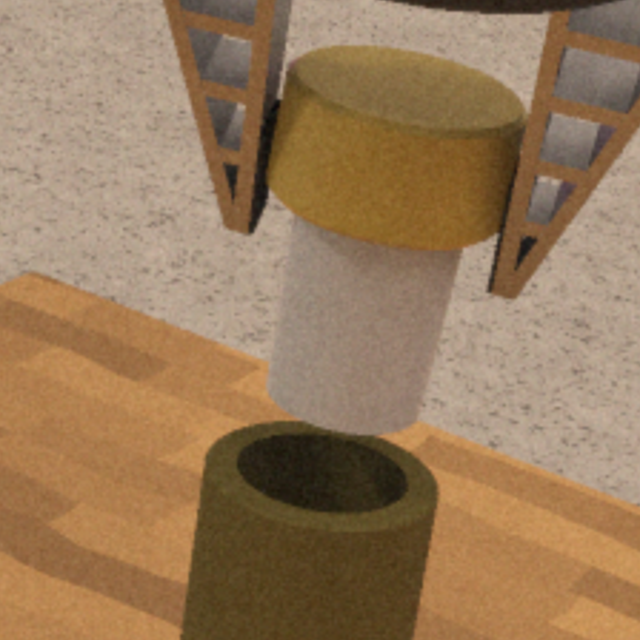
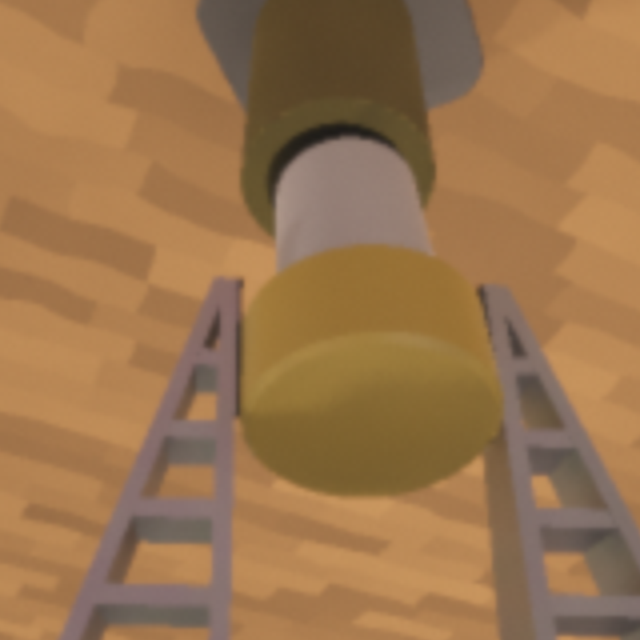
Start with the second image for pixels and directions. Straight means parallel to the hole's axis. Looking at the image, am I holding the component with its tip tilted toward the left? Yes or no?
Yes
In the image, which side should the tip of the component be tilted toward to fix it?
Right
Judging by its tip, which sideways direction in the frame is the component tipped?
Left
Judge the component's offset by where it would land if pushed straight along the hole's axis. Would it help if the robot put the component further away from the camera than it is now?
Yes
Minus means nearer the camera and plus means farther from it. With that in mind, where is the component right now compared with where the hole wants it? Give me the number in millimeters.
-4.6 mm
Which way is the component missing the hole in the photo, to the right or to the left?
It's missing it to the right.
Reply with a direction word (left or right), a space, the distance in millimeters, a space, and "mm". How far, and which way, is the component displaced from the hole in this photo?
right 1.3 mm
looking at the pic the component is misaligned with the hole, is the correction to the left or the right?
to the left
